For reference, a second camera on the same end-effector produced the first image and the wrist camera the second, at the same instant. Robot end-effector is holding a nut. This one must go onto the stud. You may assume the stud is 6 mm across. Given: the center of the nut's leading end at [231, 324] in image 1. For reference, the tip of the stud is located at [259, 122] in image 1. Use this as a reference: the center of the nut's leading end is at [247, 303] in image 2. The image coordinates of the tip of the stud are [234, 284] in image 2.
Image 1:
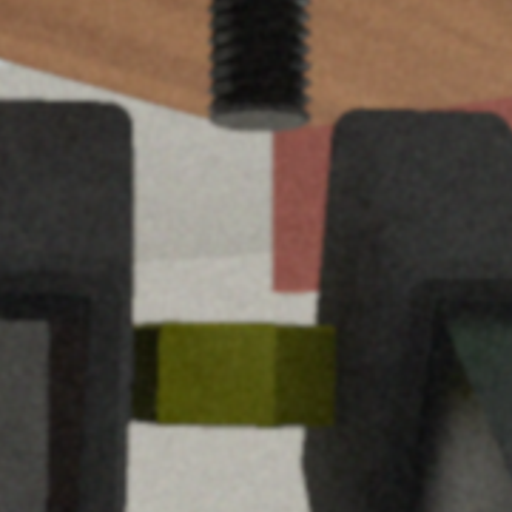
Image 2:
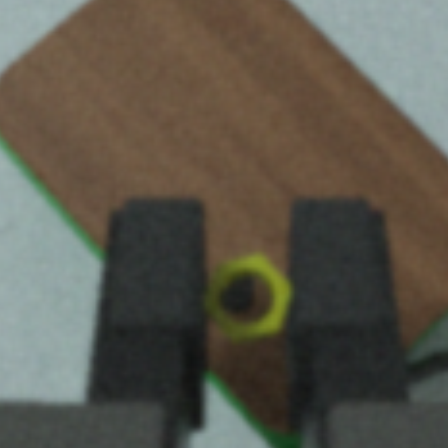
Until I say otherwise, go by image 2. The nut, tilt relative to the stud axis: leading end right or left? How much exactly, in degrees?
0°

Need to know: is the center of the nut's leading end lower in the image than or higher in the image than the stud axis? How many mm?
4.1 mm lower

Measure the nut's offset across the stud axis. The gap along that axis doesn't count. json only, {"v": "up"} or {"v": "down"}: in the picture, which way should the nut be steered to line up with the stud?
{"v": "up"}

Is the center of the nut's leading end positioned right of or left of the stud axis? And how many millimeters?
1.8 mm right

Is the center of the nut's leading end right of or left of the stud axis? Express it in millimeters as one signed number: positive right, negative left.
1.8

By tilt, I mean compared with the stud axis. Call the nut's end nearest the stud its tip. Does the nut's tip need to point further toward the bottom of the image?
No
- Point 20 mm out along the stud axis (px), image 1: [254, 486]
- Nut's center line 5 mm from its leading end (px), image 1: [228, 422]
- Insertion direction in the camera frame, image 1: [0.03, -0.97, 0.22]
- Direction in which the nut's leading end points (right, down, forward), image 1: [0.03, -0.98, 0.19]
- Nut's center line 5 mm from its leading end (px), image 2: [247, 296]
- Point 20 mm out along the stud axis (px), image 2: [232, 260]
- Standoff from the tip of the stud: 11.6 mm
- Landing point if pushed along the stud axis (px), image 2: [247, 312]
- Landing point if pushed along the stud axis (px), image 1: [233, 104]

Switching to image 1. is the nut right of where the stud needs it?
no
